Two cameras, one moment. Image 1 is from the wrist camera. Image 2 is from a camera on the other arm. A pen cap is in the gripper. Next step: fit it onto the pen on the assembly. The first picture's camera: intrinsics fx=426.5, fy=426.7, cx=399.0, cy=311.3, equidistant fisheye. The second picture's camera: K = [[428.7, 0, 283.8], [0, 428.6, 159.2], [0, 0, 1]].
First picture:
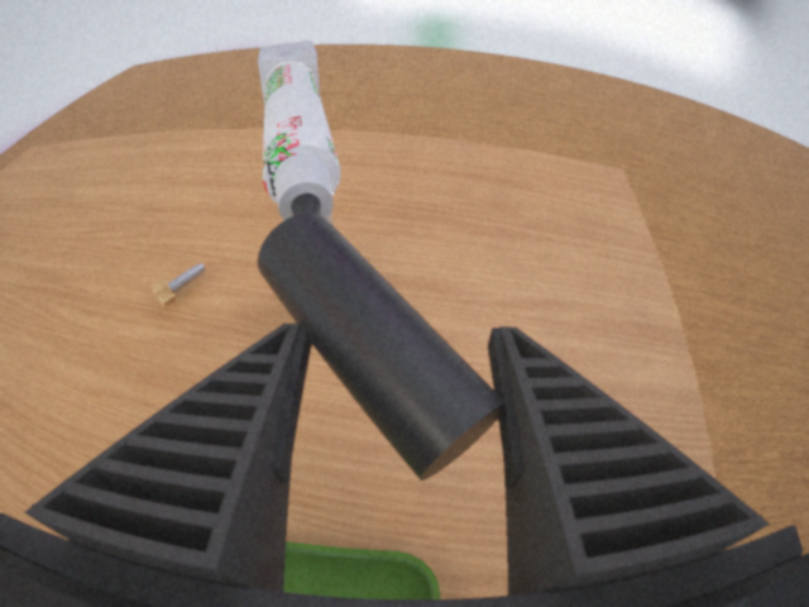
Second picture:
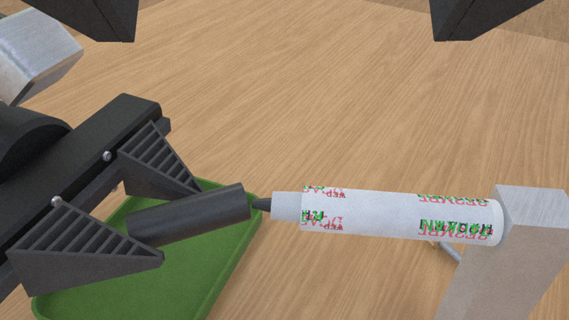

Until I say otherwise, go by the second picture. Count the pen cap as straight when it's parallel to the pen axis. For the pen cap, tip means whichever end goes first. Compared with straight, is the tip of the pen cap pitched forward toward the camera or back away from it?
The tip is pitched back away from the camera.
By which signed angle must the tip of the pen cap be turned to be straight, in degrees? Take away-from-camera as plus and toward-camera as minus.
-14°
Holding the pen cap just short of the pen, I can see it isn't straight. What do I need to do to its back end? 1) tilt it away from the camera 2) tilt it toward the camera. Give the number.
1
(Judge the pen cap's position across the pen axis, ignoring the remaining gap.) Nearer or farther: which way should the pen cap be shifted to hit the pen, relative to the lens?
Nearer
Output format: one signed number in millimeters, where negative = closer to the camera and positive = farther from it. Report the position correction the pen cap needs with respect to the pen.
-4.0
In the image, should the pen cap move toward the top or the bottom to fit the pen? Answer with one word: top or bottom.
bottom
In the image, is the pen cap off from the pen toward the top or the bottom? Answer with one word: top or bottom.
top
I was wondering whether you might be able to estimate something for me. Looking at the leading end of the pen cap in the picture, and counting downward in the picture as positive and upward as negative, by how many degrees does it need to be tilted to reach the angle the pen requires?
+21°
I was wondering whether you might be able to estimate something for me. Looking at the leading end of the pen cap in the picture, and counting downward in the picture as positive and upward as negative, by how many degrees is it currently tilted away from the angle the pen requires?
-21°
